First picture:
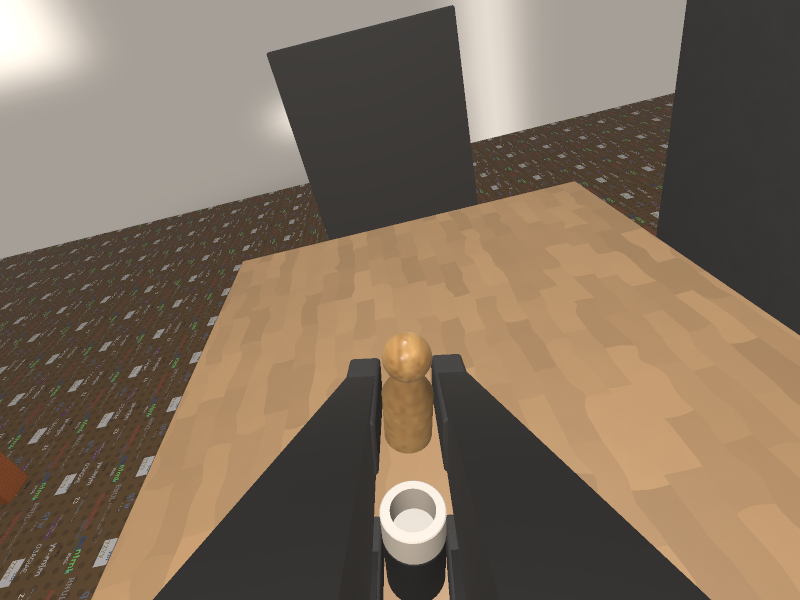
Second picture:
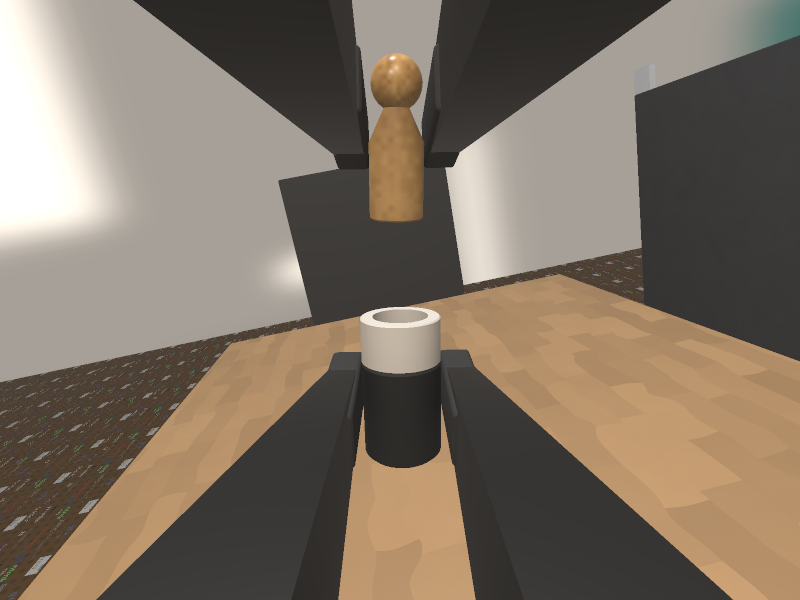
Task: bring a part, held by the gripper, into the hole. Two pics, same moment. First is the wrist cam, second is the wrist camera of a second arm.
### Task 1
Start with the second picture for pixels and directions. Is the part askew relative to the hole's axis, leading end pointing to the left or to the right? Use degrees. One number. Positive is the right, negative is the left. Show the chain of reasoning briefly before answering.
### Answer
Leading end at (396, 218)
30 mm back along its center line: (396, 112)
If it were straight, that would be at (393, 114)
The difference has a component of 2.7 px to the right
At about 3.45 px/mm, that's 2.7 / 3.45 = 0.8 mm
Its back end leans asin(0.8 / 30) = 2° that way, so its leading end points to the left
Final answer: -2
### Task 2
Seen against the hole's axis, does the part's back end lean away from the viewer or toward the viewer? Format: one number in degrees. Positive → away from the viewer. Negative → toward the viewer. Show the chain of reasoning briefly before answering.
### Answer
If it were straight, the part would be seen about 89° from end-on
It's seen about 81° from end-on
Its back end leans 89 - 81 = 8° toward the viewer, so its leading end points away from the viewer
Final answer: -8
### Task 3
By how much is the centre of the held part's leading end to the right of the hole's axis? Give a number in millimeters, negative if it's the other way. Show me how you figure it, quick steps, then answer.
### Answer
Leading end at (396, 218), hole at (400, 315)
Gap along the axis ≈ 28.5 mm
Pushed straight in, it lands at (398, 308)
Its miss has a component of 1.5 px to the left
Scale that way ≈ 3.21 px/mm
Offset = 1.5 / 3.21 = 0.5 mm
Final answer: -0.5
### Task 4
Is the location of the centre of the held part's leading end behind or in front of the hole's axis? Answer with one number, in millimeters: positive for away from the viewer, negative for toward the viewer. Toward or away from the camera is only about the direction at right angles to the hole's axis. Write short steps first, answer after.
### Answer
The second picture: leading end at (396, 218), hole at (400, 315)
The first picture: leading end at (408, 432), hole at (412, 509)
Let g be the gap along the axis, d the offset away from the second picture's camera, and s the offset to the right in the second picture
s ≈ -0.5 mm
In the second picture it looks 30.1 mm out along the axis: 0.97 g + 0.25 d = 30.1
In the first picture it looks 23.8 mm out along the axis: 0.54 g + 0.84 d - 0.02 s = 23.8
Solving: g = 28.4 mm, d = 10.0 mm
Final answer: 10.0
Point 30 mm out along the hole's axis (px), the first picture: (409, 454)
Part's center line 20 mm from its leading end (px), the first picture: (407, 395)
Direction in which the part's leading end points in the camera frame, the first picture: [0.02, 0.78, 0.63]
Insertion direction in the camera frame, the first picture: [0.05, 0.85, 0.52]
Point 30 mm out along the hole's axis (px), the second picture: (397, 213)
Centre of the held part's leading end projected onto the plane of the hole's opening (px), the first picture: (411, 484)
